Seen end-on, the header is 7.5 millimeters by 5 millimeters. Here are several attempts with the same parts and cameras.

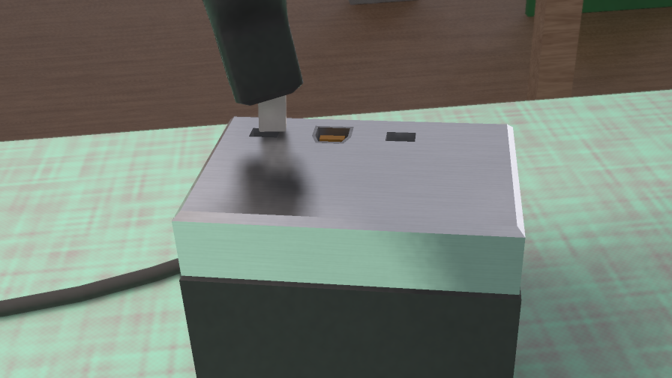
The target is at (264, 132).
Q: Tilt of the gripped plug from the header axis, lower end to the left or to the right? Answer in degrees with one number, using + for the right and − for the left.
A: -3.6
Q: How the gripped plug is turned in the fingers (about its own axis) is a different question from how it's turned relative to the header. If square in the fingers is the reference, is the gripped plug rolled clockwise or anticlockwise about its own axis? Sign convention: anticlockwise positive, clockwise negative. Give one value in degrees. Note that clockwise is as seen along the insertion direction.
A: -12.6
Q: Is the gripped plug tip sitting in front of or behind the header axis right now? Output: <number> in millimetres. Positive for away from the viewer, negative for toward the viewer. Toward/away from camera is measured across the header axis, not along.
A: -0.5
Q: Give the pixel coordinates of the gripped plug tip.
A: (272, 129)

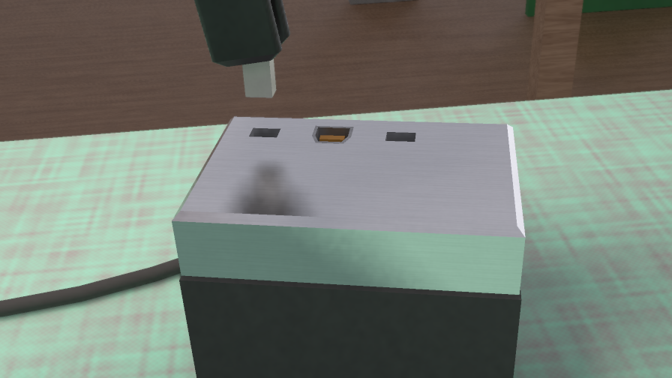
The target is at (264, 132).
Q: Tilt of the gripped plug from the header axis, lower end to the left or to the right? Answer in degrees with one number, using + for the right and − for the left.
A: 0.0
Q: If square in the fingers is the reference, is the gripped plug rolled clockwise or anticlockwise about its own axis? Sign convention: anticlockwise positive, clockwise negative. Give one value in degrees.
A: 0.0
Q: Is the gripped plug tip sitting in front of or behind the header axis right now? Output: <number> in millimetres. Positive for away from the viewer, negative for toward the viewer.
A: 0.0
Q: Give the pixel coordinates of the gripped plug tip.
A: (261, 94)

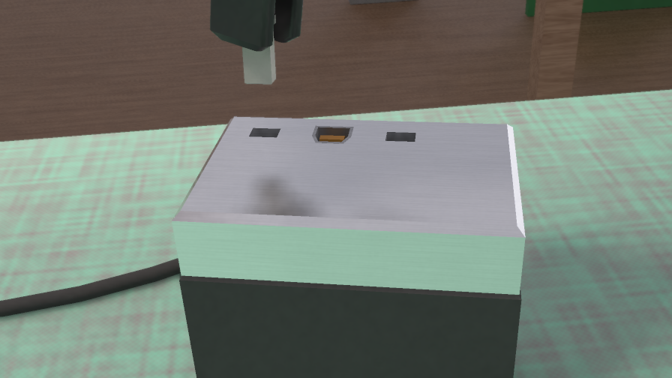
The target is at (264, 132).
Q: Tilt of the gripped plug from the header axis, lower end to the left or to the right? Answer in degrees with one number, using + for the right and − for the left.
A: -2.0
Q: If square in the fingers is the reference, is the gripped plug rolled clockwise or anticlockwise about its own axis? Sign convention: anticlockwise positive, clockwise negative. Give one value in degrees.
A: 24.3
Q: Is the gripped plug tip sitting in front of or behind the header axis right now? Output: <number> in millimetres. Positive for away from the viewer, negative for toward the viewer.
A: -1.4
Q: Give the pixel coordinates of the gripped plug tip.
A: (260, 81)

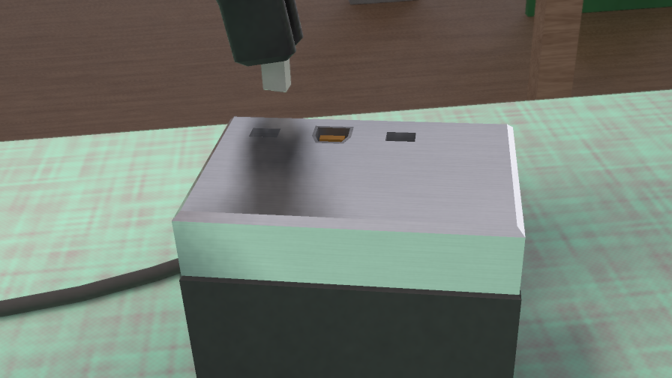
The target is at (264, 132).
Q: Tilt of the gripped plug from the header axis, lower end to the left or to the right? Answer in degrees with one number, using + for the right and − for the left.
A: -0.2
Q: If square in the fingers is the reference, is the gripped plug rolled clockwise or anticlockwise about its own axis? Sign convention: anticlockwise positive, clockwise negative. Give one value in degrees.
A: -7.2
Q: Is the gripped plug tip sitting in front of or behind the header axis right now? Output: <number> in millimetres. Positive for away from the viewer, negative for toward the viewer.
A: 25.7
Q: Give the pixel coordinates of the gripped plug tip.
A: (277, 87)

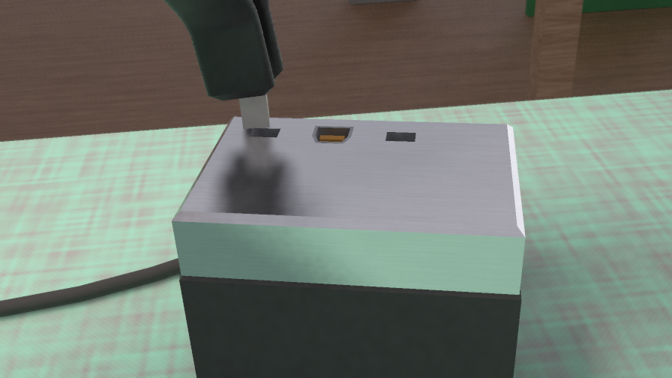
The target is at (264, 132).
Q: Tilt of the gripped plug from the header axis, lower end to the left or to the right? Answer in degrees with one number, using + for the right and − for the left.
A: 1.4
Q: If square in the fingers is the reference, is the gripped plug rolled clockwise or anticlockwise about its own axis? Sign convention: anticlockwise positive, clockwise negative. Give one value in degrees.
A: 12.8
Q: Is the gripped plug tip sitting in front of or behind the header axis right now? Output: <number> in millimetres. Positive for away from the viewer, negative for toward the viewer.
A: 3.3
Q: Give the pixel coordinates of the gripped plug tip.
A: (256, 124)

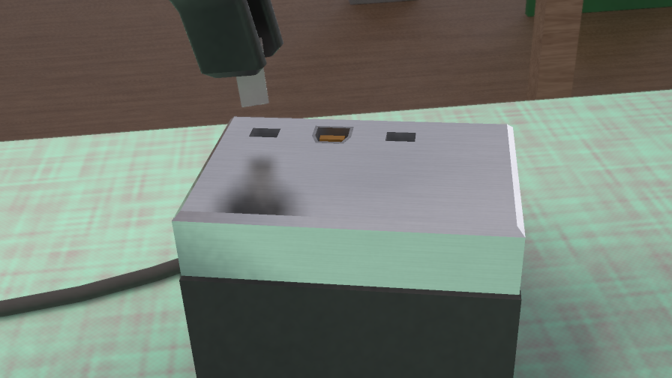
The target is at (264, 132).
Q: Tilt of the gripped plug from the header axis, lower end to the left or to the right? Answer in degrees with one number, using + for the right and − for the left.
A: 3.5
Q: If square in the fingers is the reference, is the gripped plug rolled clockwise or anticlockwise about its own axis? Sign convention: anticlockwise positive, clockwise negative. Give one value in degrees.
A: 26.8
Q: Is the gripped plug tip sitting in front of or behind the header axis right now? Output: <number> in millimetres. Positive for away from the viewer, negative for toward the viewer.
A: 0.5
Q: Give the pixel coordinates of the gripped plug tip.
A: (255, 101)

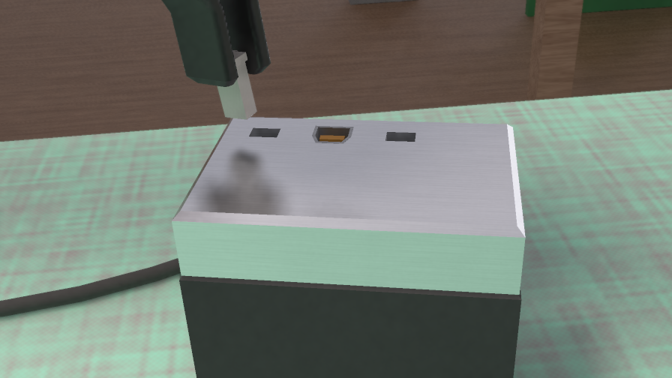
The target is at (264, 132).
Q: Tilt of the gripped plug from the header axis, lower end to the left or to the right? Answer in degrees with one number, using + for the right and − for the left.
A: 7.0
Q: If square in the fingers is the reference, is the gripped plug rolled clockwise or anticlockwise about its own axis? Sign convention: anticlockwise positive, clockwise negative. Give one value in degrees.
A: 12.1
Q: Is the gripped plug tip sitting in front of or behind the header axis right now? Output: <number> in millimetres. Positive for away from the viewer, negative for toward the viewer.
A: -0.7
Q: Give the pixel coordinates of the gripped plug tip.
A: (241, 115)

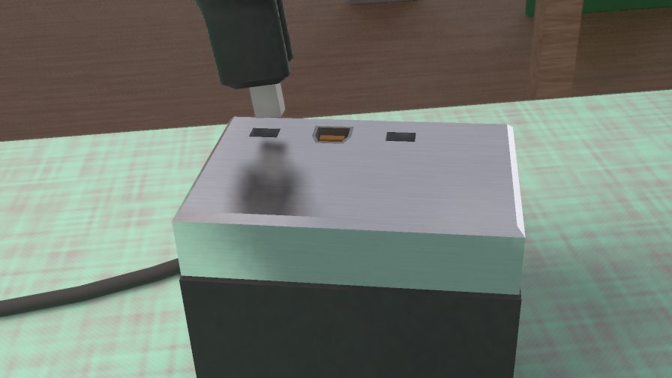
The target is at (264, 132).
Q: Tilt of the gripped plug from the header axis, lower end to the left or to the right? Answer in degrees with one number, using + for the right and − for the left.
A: 5.8
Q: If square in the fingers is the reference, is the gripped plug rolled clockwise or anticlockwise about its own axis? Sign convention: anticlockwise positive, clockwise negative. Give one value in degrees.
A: -7.6
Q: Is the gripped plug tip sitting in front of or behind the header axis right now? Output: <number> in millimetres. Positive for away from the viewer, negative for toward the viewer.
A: 1.2
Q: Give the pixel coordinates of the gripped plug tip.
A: (270, 114)
